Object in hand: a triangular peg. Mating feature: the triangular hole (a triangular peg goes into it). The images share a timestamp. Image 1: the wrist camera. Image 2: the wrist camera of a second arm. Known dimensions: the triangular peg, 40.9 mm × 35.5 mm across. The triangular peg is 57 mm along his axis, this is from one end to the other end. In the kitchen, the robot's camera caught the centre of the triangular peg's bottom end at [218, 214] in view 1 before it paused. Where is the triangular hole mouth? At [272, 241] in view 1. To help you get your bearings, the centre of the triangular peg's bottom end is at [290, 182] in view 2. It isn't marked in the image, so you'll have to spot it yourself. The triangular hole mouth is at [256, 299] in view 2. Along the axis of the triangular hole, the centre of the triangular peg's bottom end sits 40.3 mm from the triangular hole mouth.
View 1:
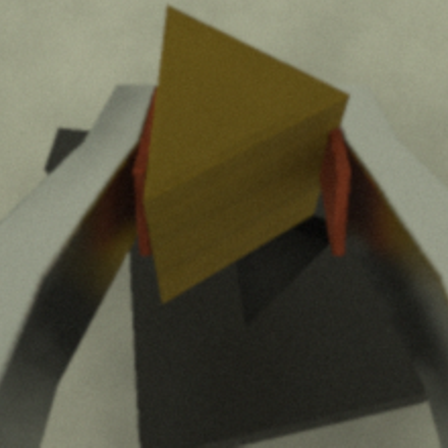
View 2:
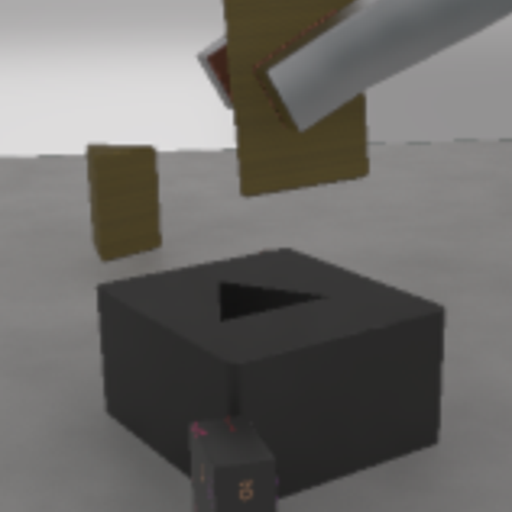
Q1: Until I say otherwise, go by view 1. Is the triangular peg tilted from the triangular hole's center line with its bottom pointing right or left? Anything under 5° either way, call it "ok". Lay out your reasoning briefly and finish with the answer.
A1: Bottom at [218, 214]
50 mm back along its center line: [221, 109]
If it were straight, that would be at [208, 122]
The difference has a component of 11.6 px right
At about 5.31 px/mm, that's 11.6 / 5.31 = 2.2 mm
Its back end leans asin(2.2 / 50) = 3° that way, so its bottom points left
Final answer: ok
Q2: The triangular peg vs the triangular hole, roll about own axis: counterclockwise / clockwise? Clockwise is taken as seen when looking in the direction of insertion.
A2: Clockwise
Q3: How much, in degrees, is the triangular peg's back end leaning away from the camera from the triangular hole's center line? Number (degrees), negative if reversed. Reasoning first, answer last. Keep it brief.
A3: Bottom at [218, 214]
50 mm back along its center line: [221, 109]
If it were straight, that would be at [208, 122]
The difference has a component of 13.7 px away from the camera
At about 4.9 px/mm, that's 13.7 / 4.9 = 2.8 mm
Its back end leans asin(2.8 / 50) = 3° that way, so its bottom points toward the camera
Final answer: 3
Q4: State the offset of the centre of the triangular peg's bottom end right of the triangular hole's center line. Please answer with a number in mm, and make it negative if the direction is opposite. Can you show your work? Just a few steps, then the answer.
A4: Bottom at [218, 214], triangular hole at [272, 241]
Gap along the axis ≈ 40.3 mm
Pushed straight in, it lands at [223, 260]
Its miss has a component of 48.9 px left
Scale that way ≈ 3.31 px/mm
Offset = 48.9 / 3.31 = 14.8 mm
Final answer: -14.8
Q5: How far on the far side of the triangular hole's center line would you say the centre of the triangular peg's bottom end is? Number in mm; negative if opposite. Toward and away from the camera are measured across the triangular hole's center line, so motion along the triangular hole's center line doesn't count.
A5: -5.5
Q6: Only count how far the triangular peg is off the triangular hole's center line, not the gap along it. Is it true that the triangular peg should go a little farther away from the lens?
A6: Yes
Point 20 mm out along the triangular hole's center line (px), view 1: [274, 219]
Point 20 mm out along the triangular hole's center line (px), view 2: [255, 239]
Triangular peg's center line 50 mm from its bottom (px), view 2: [276, 8]
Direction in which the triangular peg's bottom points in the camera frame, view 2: [0.08, 0.94, 0.32]
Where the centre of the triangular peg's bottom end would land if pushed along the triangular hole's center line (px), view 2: [290, 310]
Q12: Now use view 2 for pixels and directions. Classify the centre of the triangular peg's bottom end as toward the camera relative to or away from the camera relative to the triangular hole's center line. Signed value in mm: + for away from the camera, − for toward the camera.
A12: -11.5
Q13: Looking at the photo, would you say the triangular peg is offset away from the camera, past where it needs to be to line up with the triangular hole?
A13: No
